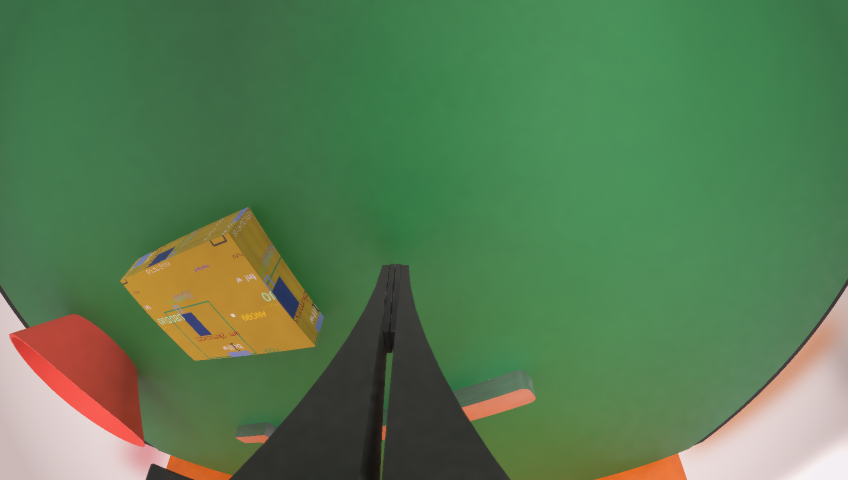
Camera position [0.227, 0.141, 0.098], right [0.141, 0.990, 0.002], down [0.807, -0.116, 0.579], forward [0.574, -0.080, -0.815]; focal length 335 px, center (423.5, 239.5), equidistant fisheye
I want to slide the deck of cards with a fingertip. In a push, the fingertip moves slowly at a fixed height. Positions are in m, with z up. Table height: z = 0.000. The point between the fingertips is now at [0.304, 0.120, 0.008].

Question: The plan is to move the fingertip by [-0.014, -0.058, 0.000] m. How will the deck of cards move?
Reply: It slides, and turns counterclockwise by about 10° (seen from above).
